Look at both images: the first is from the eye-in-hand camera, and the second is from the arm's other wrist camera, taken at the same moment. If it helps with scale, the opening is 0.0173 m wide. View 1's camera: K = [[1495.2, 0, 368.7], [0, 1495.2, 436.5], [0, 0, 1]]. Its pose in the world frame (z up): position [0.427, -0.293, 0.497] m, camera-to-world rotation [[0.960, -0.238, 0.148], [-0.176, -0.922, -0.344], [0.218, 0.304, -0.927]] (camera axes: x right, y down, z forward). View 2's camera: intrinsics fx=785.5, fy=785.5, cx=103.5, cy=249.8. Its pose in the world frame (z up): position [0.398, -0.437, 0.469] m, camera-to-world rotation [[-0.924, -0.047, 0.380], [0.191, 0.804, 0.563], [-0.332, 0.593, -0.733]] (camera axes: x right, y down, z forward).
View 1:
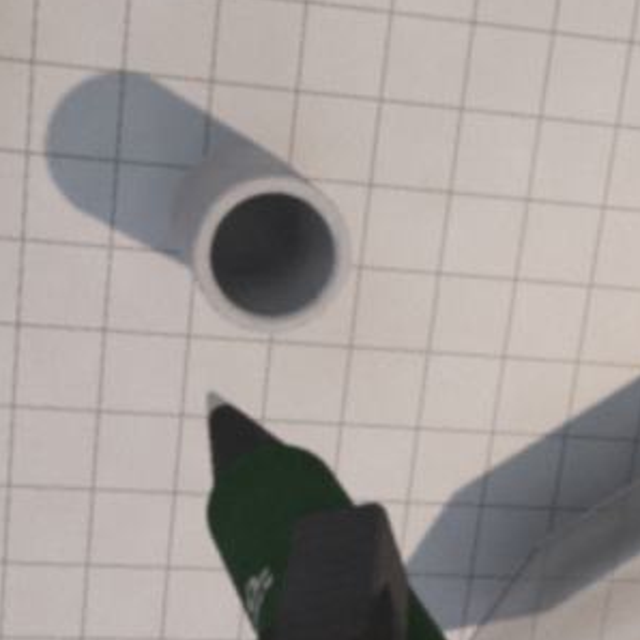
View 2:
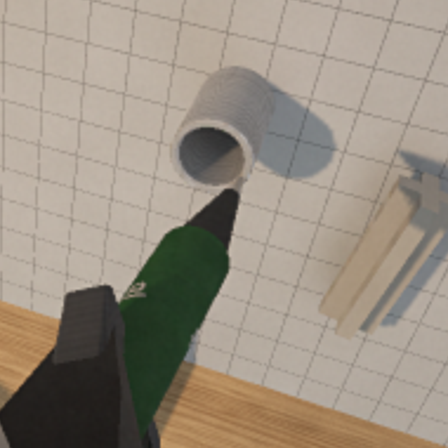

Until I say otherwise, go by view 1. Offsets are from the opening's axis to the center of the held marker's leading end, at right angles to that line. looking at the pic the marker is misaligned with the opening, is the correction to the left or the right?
to the right
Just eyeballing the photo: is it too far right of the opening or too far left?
It's too far left.
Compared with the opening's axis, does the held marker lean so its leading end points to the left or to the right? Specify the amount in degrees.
Left, 4 degrees
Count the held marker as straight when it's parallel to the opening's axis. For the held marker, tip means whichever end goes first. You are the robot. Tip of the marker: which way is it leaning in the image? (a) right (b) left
b
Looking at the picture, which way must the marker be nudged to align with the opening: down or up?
Up
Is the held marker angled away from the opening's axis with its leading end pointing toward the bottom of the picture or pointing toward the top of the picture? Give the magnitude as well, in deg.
Up, 4 degrees
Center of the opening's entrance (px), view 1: (273, 256)
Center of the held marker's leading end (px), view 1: (211, 396)
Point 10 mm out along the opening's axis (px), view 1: (285, 271)
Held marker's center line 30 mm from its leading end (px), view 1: (267, 496)
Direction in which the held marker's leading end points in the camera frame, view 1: [-0.29, -0.37, 0.88]
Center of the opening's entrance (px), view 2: (210, 158)
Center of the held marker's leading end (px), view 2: (240, 179)
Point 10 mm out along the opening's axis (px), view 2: (201, 179)
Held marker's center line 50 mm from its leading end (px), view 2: (162, 311)
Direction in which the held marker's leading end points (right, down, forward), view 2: [0.40, -0.52, 0.76]
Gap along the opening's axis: 25.1 mm
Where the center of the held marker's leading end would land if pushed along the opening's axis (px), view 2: (261, 124)
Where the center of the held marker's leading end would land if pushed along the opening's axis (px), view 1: (189, 345)
